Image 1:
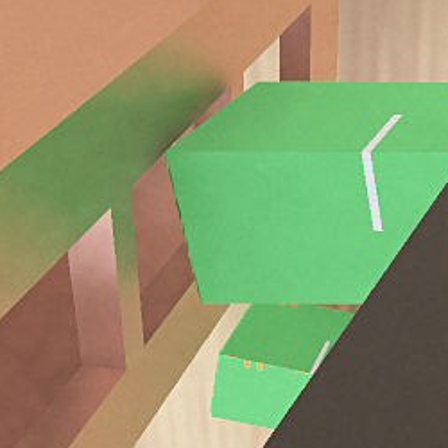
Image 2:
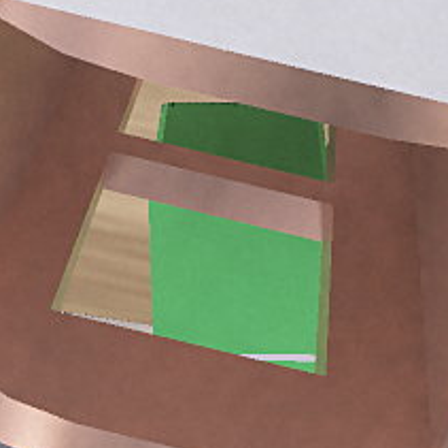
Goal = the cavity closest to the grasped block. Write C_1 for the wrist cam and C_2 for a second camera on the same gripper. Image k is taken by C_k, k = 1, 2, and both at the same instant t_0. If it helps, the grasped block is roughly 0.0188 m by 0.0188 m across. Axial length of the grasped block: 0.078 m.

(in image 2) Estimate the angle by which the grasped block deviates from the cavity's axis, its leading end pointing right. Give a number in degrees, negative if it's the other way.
-12.1
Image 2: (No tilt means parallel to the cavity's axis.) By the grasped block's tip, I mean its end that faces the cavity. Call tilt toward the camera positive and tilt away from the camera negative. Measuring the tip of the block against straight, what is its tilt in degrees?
-2.4°
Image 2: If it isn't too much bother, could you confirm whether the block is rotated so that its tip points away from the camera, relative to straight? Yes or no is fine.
Yes
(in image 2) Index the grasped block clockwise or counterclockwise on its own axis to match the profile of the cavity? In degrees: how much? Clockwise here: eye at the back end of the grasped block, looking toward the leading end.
5.3° counterclockwise
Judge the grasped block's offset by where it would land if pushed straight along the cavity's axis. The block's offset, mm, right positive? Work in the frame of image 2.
1.4 mm
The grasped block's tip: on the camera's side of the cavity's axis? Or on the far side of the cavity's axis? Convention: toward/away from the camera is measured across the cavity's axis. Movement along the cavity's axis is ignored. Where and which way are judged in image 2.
Far side
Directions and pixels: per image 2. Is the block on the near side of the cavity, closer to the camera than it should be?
No
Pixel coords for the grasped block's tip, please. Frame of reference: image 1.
(224, 186)
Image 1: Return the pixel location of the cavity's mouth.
(189, 209)
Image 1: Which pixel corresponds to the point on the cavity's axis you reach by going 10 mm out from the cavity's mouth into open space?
(281, 222)
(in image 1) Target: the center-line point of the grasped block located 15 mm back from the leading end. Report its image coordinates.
(352, 187)
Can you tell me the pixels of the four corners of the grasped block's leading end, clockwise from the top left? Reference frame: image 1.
(164, 154), (249, 90), (273, 212), (197, 292)
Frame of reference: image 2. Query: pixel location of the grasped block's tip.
(241, 140)
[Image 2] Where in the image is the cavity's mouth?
(229, 134)
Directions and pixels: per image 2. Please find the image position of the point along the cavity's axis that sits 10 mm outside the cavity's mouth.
(210, 209)
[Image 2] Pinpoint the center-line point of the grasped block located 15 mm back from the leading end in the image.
(240, 254)
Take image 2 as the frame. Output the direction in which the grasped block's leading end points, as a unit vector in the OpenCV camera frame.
[0.00, -0.92, -0.38]
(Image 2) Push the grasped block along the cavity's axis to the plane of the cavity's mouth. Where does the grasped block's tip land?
(245, 122)
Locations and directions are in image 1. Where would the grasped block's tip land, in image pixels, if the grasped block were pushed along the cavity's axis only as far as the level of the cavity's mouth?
(202, 183)
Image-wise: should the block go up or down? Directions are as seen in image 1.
Down
